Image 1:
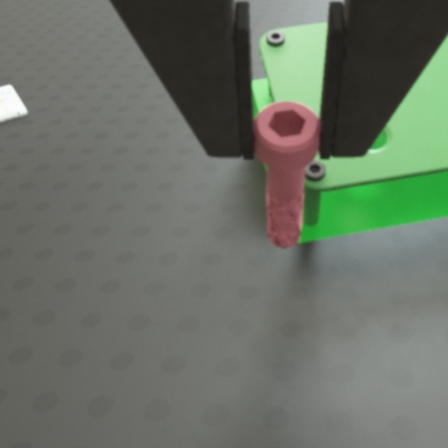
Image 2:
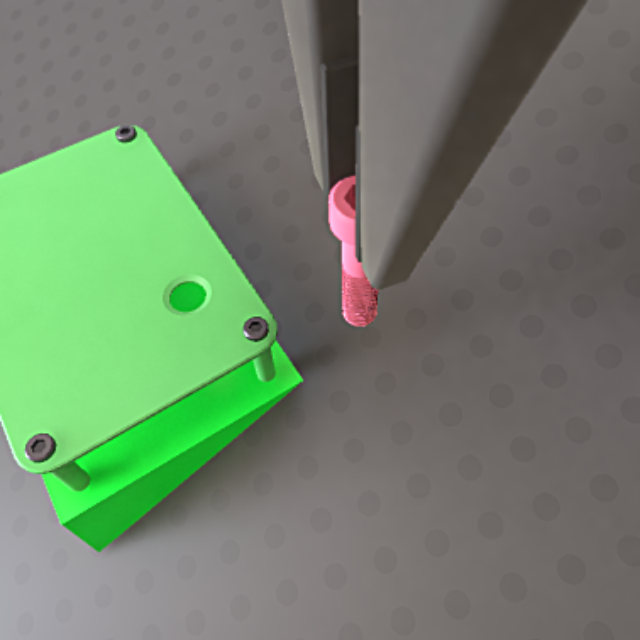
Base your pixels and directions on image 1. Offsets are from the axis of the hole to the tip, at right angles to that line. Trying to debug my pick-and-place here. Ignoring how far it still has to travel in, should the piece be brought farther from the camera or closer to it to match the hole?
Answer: Farther
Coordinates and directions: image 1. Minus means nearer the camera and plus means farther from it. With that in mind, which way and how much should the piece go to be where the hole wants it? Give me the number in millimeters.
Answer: +39.2 mm
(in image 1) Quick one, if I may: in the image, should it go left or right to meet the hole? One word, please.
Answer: right
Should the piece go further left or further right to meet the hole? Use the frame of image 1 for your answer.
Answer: right
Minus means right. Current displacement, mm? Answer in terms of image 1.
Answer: 18.6 mm
